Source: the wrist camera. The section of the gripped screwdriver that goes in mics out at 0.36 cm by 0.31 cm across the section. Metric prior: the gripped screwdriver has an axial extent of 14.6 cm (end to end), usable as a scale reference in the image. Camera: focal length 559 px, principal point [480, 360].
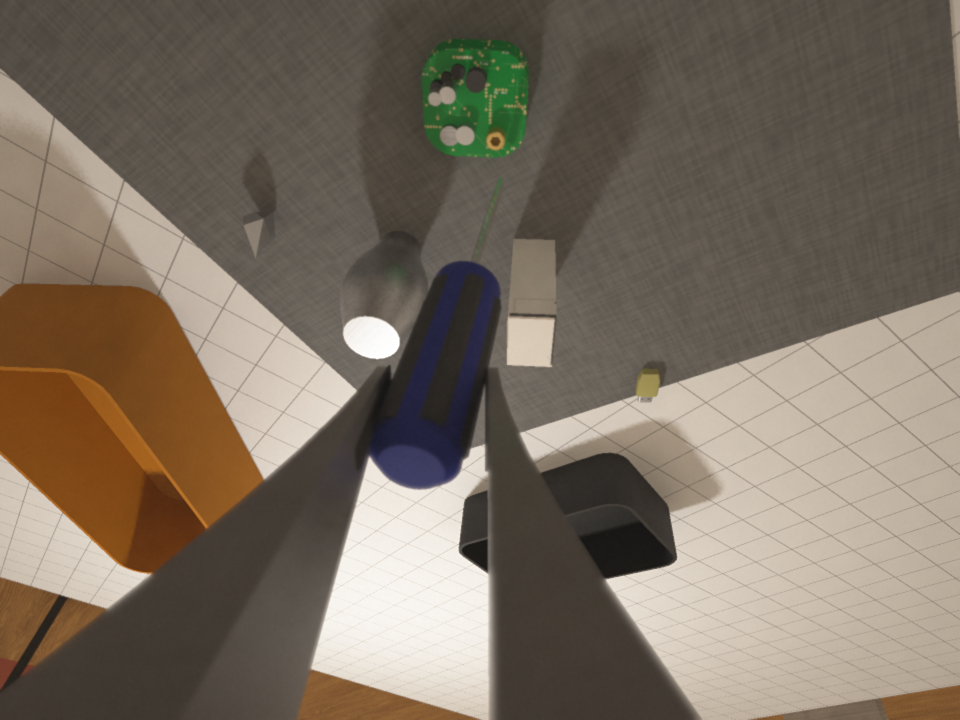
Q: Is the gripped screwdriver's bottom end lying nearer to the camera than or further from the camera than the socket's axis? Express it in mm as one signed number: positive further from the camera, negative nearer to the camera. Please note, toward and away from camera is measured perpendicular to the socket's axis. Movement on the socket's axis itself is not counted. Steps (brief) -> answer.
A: Leading end at [500, 181], socket at [495, 141]
Gap along the axis ≈ 3.5 mm
Pushed straight in, it lands at [501, 177]
Its miss has a component of 34.8 px further from the camera
Scale that way ≈ 2.42 px/mm
Offset = 34.8 / 2.42 = 14.4 mm
So: +14.4
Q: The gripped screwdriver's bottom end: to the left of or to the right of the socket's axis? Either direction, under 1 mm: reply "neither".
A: Right
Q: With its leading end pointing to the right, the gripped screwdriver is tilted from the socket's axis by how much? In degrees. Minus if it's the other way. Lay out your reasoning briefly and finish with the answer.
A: Leading end at [500, 181]
50 mm back along its center line: [481, 242]
If it were straight, that would be at [492, 251]
The difference has a component of 11.8 px to the left
At about 2.97 px/mm, that's 11.8 / 2.97 = 4.0 mm
Its rear end leans asin(4.0 / 50) = 5° that way, so its leading end points to the right
So: +5
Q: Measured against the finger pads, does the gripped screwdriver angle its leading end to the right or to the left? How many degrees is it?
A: 8° right
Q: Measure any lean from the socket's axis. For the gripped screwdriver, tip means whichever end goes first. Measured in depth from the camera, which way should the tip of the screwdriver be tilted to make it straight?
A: Toward the camera
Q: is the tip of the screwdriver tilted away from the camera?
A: yes
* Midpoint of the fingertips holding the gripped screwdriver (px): [438, 374]
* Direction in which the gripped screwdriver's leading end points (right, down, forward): [0.16, -0.65, 0.75]
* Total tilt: 6°
